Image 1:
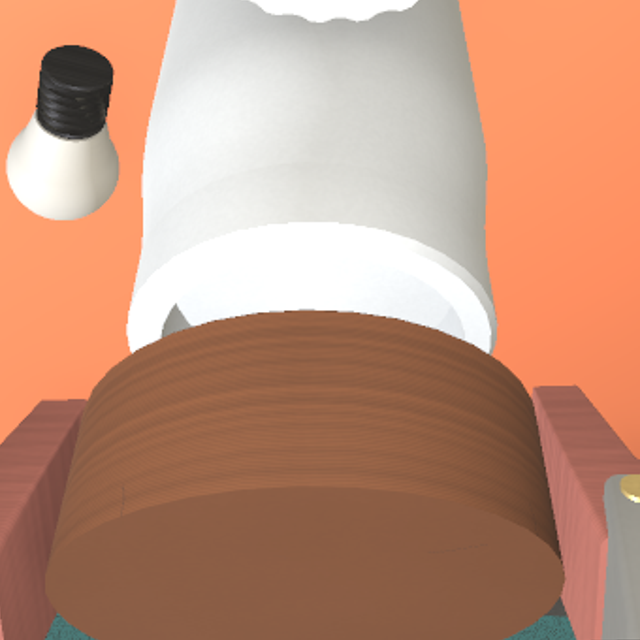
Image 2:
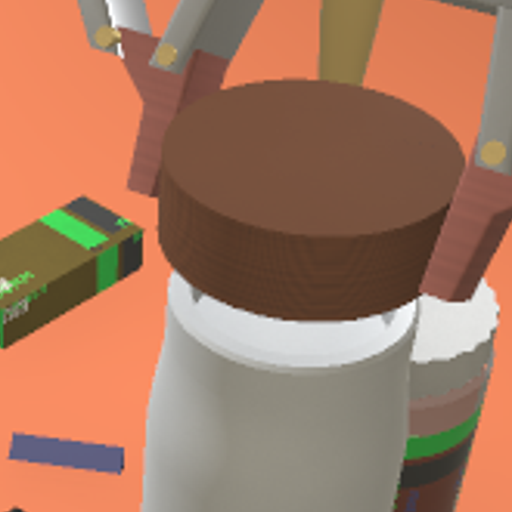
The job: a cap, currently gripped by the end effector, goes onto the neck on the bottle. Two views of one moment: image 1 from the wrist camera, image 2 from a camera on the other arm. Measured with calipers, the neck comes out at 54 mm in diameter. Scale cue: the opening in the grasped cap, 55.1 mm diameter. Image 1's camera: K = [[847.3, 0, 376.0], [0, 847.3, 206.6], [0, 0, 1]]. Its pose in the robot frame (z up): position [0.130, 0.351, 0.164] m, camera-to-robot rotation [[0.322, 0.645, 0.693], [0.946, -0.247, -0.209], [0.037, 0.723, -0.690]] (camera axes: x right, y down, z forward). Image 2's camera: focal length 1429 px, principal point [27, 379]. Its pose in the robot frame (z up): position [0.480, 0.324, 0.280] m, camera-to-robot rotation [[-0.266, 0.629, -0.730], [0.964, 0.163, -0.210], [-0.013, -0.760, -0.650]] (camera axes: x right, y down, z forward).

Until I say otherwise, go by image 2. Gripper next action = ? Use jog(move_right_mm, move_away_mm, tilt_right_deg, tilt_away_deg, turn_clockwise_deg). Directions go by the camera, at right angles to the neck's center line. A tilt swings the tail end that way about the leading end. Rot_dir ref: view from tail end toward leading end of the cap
jog(0.0, 0.0, 0, 0, 0)
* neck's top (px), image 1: [314, 352]
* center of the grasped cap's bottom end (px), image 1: [313, 442]
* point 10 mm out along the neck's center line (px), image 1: [313, 412]
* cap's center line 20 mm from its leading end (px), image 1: [309, 596]
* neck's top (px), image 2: [293, 290]
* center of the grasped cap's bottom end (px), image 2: [300, 235]
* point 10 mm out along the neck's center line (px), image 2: [298, 253]
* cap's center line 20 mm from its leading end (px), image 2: [311, 153]
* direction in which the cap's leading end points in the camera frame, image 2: [0.02, 0.76, 0.65]
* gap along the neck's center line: 14.5 mm
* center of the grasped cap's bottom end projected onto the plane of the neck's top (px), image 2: [293, 290]
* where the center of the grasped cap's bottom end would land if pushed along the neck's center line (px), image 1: [314, 352]
